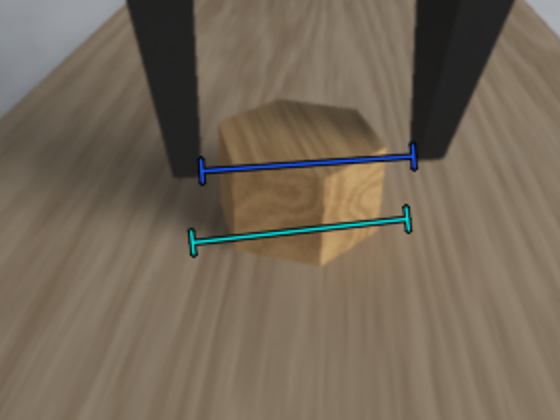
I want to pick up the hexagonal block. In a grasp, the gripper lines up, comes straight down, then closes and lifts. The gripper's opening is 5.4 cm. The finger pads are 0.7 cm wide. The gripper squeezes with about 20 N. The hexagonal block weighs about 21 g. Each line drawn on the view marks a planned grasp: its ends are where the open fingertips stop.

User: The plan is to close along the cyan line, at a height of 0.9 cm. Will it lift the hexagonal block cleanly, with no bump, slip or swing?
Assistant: No
